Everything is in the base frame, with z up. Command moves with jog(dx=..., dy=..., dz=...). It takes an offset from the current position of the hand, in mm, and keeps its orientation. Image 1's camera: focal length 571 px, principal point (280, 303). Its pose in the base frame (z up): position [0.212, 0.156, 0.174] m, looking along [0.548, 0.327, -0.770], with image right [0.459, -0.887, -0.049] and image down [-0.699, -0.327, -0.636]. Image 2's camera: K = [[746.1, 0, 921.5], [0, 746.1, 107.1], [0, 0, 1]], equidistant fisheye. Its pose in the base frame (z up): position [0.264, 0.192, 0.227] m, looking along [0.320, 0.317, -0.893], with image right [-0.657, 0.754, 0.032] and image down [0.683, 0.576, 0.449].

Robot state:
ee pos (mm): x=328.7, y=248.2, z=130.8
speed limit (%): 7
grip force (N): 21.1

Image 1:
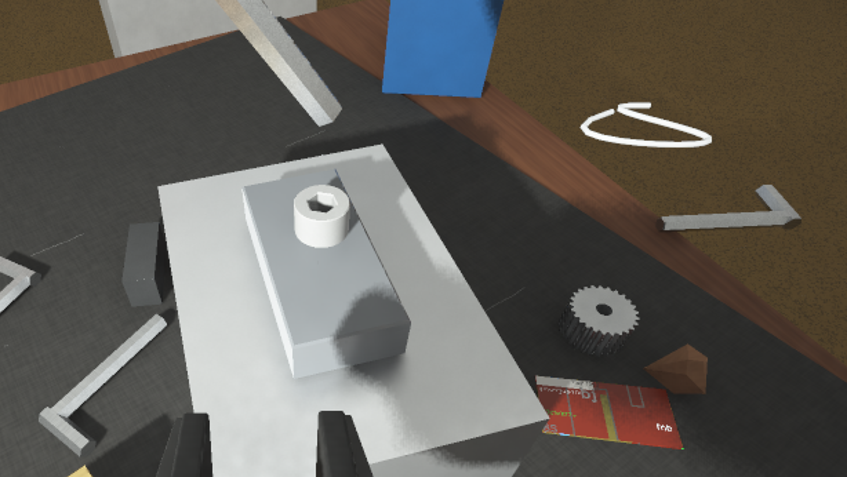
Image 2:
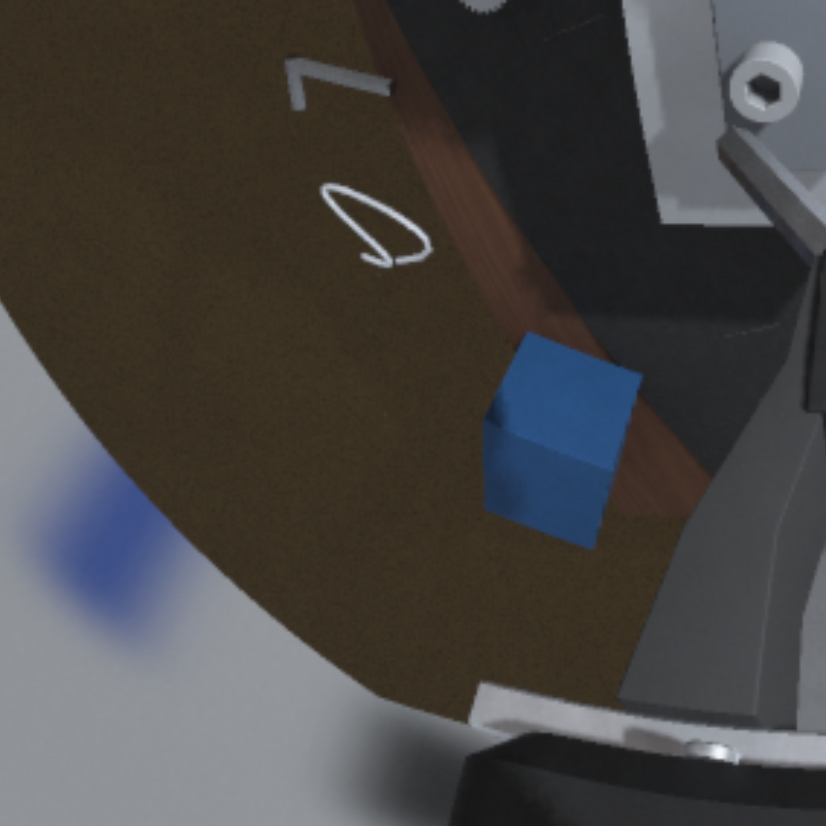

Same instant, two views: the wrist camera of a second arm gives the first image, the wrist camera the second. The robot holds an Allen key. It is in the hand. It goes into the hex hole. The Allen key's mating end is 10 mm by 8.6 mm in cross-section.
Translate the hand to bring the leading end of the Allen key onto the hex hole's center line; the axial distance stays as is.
jog(dx=3.2, dy=3.7, dz=0.0)
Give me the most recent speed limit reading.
7%
